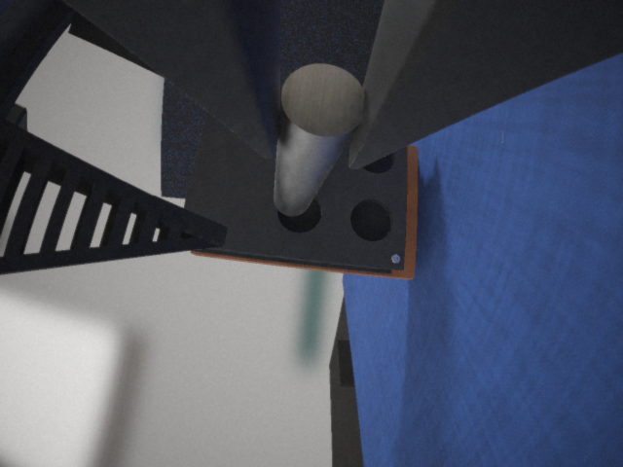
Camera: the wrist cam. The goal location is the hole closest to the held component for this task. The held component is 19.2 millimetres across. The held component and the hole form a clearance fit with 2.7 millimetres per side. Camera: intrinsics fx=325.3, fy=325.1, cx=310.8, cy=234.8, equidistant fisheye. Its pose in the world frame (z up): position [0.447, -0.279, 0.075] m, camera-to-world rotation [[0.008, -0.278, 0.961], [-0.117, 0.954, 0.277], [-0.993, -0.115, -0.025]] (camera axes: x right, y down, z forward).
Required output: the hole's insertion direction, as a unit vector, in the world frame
[0.88, 0.47, 0.00]
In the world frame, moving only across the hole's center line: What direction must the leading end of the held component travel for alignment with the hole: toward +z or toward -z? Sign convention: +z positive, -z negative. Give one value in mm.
-4.4
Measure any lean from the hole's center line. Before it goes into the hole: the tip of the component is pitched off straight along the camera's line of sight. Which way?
Away from the lens
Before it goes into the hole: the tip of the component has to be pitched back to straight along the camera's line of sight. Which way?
Toward the lens
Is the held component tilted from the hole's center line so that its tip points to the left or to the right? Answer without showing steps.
Left
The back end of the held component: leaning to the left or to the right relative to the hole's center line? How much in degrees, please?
5° right
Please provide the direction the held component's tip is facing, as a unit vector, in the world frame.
[0.92, 0.39, 0.09]
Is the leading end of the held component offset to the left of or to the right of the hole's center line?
Left
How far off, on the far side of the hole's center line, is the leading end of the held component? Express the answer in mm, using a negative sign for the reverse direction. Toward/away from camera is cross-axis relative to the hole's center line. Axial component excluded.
+3.3
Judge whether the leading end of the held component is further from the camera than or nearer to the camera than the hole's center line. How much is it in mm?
3.3 mm further
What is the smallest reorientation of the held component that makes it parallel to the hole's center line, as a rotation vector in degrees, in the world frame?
[-2, 5, 5]
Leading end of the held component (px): (292, 198)
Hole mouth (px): (299, 211)
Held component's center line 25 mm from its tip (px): (296, 185)
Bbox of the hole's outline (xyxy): [277, 190, 321, 232]
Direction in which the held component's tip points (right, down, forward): [-0.13, 0.11, 0.99]
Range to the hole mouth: 18.0 cm
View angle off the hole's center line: 16°
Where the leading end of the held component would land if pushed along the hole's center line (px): (292, 205)
